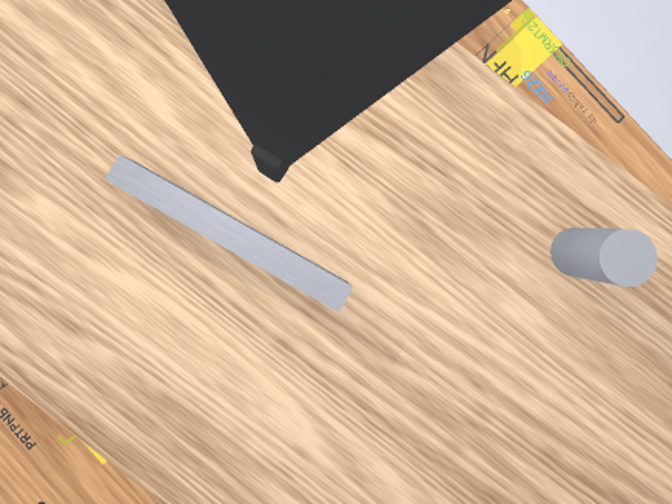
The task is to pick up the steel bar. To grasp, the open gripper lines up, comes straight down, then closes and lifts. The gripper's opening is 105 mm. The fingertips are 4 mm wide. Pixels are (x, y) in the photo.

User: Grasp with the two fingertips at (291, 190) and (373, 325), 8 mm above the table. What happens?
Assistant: A finger catches its edge, and pushes it aside.
